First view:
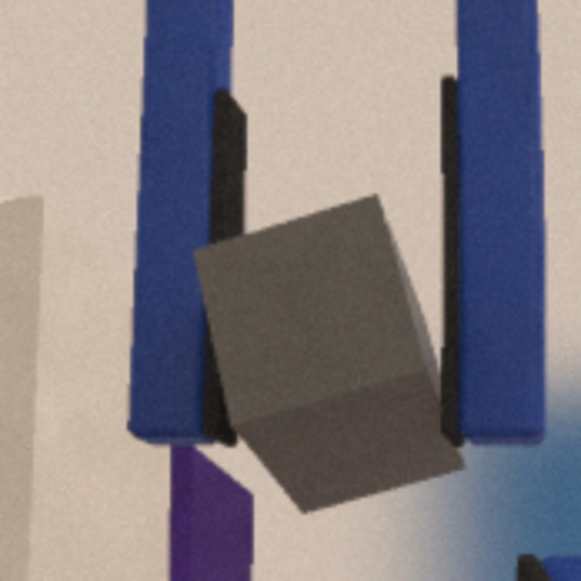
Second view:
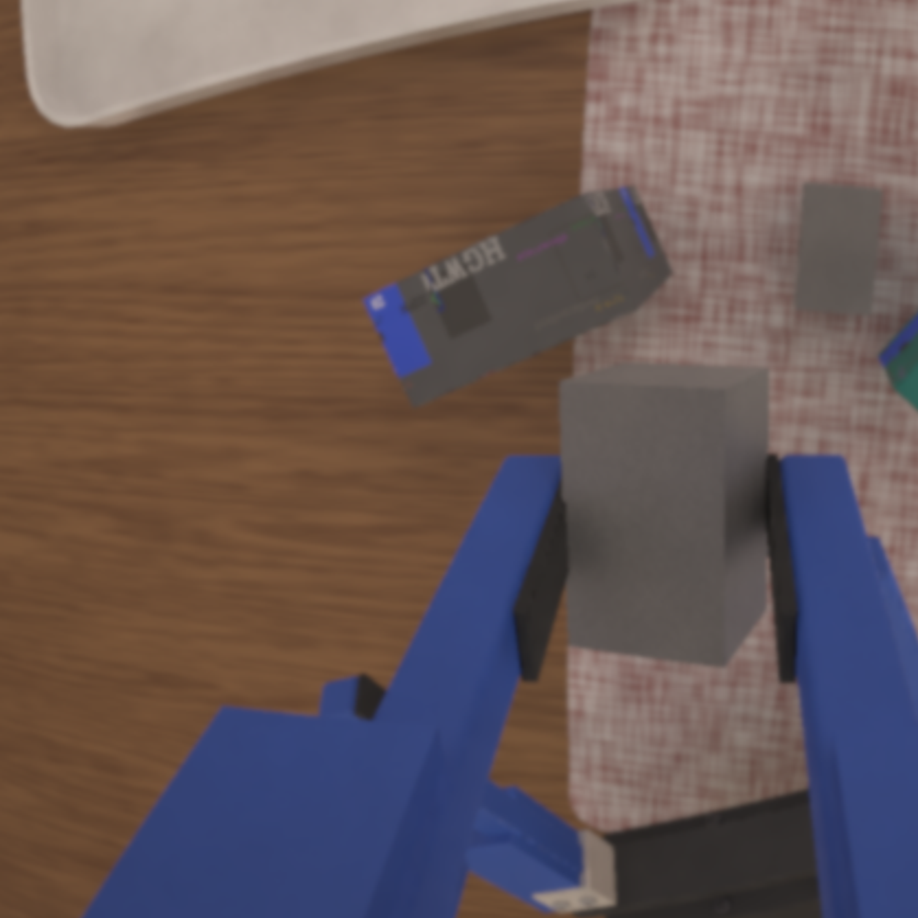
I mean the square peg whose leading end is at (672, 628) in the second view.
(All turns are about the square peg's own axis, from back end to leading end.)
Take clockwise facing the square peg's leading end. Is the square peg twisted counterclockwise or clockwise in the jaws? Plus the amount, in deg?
16° counterclockwise
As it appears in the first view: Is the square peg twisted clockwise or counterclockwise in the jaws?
Counterclockwise
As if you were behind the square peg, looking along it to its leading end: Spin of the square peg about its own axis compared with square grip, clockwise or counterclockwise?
Clockwise
